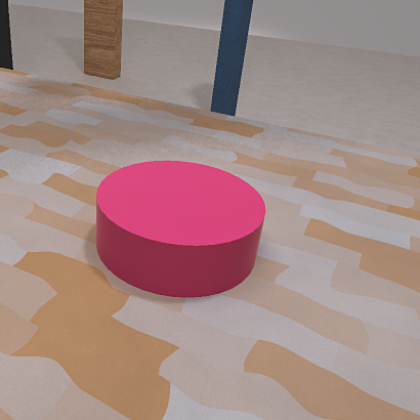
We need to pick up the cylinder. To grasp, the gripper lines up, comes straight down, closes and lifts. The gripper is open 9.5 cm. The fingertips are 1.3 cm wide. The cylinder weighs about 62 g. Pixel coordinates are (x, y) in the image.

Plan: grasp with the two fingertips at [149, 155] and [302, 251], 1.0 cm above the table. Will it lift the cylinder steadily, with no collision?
No
